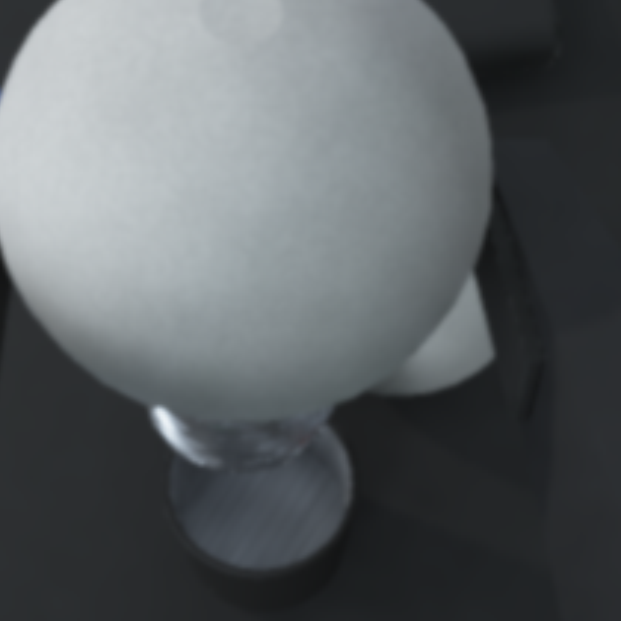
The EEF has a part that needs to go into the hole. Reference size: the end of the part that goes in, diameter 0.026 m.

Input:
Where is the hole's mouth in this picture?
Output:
[260, 482]
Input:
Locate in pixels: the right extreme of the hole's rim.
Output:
[351, 480]
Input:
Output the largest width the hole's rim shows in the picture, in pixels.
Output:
181 px
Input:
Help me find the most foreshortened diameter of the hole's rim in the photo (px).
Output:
169 px
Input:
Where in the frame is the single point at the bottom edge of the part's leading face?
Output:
[239, 469]
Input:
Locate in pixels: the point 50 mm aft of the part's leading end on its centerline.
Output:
[240, 205]
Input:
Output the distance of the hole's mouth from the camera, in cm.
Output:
18.4 cm
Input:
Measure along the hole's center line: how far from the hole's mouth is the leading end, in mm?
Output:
Unclear from nearly end-on: about 6 to 26 mm. A side view would settle it.
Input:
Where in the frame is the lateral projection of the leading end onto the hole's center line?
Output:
[257, 453]
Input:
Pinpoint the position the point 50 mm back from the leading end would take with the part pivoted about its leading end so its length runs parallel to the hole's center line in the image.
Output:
[223, 246]
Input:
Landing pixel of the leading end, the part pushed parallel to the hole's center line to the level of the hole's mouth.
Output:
[244, 425]
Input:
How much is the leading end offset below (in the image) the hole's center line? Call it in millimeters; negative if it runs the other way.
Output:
-9.1
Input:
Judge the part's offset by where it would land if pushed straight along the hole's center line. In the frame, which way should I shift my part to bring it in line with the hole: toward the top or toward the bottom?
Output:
bottom
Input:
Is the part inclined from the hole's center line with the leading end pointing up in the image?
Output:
No
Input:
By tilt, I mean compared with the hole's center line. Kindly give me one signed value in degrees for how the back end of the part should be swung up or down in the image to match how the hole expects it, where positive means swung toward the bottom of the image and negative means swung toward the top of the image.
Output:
+6°
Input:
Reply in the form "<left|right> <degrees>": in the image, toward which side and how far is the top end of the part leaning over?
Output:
right 2
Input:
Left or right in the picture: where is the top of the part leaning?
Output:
Right
